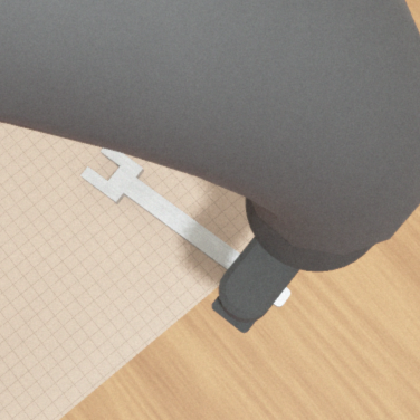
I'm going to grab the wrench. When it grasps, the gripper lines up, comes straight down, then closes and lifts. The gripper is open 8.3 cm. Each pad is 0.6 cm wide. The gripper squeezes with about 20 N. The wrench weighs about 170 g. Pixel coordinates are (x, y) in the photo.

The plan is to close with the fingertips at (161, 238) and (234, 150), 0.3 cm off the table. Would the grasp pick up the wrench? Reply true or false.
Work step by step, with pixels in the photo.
Way in: clear.
The fingers overlap it by 0.5 cm from their tips.
Width at the pads: 1.4 cm
Once gripped, the pads press on it about 5° from head-on.
Weight: about 170 g
Center of mass: (179, 222), 0.3 cm horizontally from the middle of where it's gripped
The pads can hold that.
Answer: true
